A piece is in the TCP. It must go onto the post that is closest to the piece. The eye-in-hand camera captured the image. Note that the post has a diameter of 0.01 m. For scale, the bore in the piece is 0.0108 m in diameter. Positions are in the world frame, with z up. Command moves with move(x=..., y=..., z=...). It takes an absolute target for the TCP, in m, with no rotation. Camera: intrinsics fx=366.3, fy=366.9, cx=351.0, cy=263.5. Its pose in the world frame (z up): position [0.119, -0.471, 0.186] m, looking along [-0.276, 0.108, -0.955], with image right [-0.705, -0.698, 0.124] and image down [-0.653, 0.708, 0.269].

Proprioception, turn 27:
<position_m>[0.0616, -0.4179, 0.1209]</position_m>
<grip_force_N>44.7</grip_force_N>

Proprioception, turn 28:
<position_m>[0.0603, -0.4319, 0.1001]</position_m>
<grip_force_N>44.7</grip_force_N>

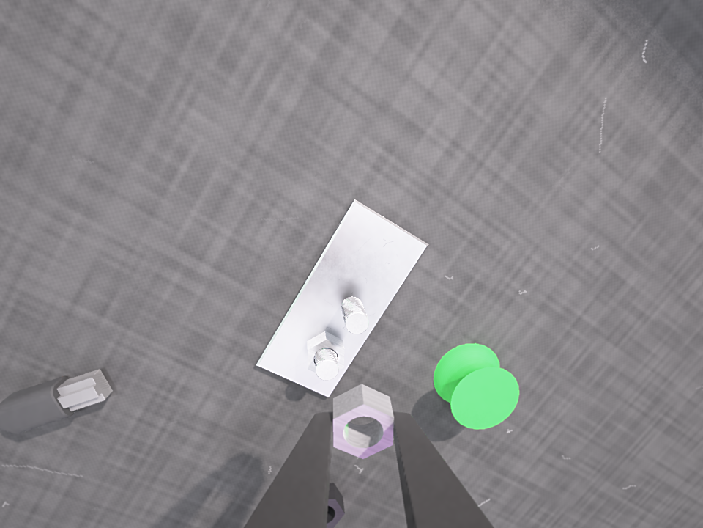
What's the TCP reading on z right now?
0.1001 m

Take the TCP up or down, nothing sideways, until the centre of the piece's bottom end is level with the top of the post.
move(x=0.0603, y=-0.4319, z=0.0559)
